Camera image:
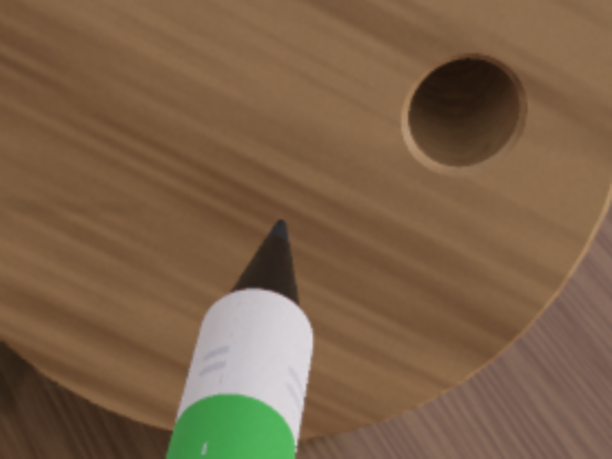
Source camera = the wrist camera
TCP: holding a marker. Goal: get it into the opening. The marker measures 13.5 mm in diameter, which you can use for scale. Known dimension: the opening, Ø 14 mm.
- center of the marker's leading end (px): [281, 223]
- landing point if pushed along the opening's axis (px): [282, 213]
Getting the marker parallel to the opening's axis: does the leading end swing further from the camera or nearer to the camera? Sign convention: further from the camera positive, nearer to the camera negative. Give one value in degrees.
2.5
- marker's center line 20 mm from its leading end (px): [264, 303]
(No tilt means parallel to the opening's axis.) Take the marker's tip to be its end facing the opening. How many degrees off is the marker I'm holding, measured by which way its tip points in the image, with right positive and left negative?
3.5°
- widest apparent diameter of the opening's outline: 116 px
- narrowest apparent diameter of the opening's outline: 104 px
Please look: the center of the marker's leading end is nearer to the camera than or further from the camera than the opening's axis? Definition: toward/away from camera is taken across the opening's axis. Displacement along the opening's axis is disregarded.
further
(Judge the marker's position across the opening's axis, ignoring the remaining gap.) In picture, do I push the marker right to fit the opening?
Yes
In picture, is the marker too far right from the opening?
No
